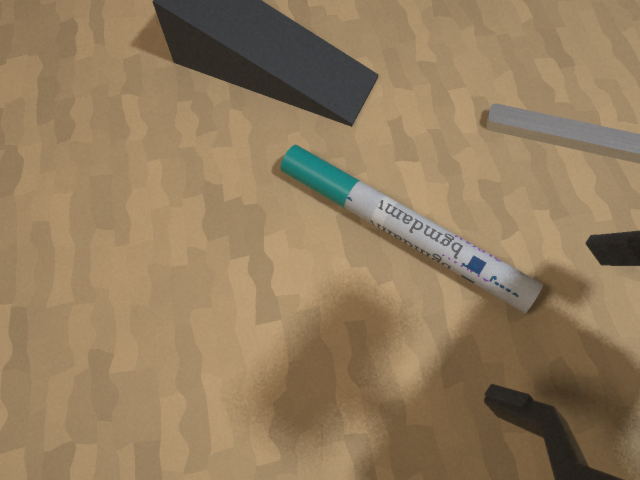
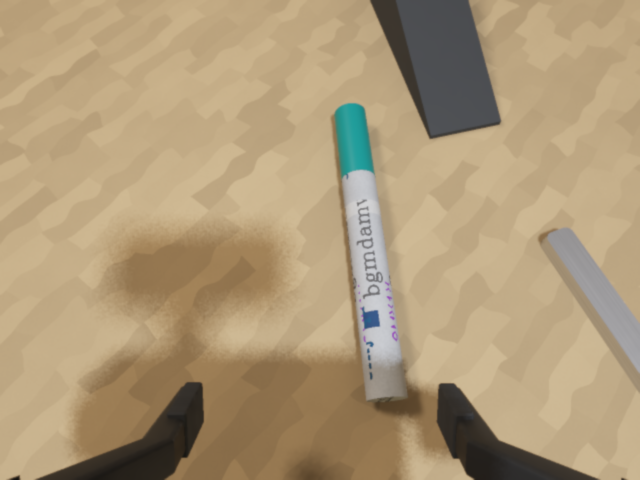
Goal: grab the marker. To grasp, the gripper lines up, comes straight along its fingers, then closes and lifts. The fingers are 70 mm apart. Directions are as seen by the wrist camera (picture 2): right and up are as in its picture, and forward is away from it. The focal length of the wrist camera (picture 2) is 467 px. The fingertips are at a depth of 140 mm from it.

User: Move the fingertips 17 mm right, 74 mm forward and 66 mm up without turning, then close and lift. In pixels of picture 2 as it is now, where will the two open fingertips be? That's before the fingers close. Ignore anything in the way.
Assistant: [280, 202] and [433, 203]

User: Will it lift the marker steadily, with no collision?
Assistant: Yes.

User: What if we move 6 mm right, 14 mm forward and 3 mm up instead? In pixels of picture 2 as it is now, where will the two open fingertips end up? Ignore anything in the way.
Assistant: [233, 379] and [444, 380]

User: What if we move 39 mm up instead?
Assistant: [203, 272] and [437, 273]

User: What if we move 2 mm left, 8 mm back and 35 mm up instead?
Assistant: [191, 287] and [438, 288]

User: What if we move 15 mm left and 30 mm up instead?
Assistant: [153, 303] and [386, 303]

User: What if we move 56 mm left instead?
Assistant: [17, 402] and [250, 403]

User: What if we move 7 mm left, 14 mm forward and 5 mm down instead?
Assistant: [192, 401] and [405, 402]
